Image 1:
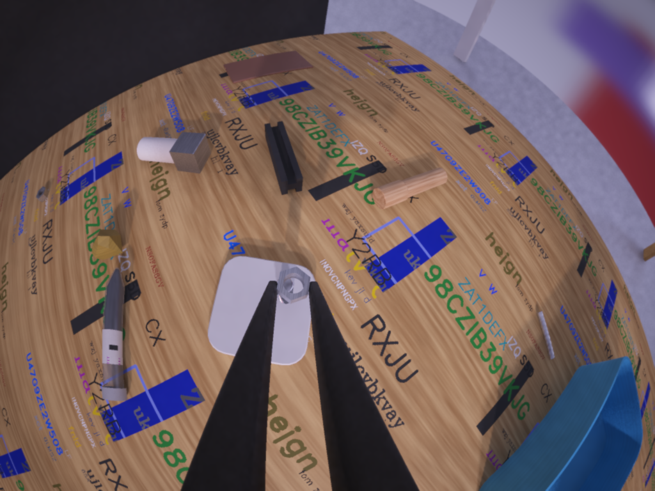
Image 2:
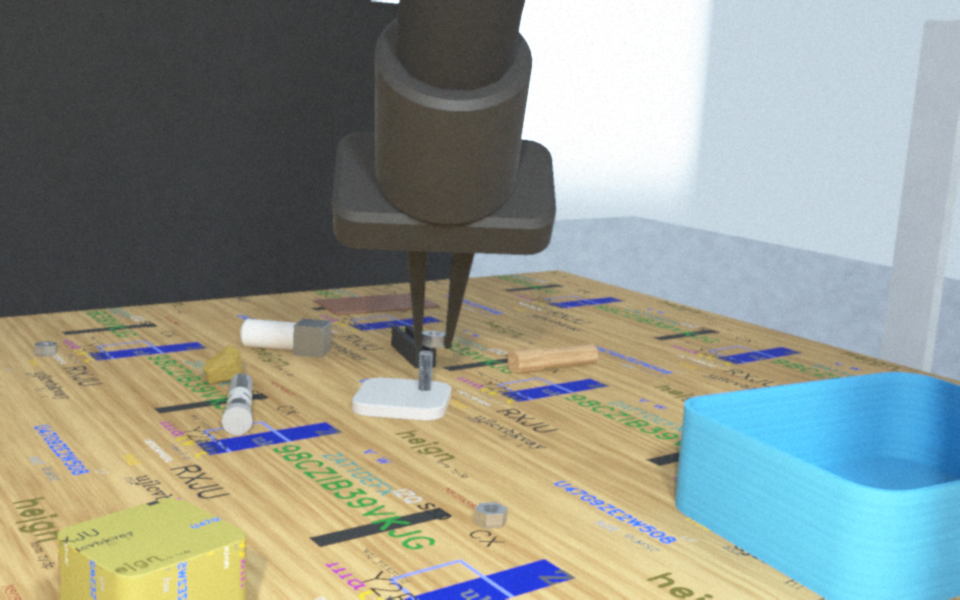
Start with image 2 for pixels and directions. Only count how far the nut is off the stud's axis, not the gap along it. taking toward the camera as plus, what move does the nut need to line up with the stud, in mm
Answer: -2.9 mm

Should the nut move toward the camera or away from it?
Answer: away

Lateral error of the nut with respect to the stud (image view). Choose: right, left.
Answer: Right

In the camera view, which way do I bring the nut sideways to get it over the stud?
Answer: To the left

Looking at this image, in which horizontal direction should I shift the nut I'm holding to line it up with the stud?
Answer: To the left.
